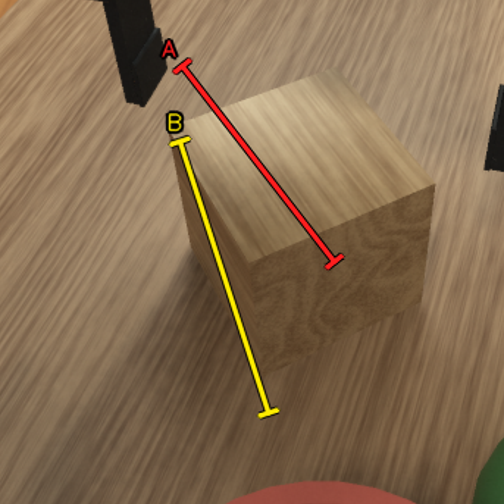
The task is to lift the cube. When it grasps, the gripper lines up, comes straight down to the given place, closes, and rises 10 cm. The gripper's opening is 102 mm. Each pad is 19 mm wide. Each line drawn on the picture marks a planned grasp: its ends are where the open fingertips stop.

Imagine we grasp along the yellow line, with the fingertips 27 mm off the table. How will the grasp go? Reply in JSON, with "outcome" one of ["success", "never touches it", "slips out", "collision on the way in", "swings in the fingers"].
{"outcome": "success"}
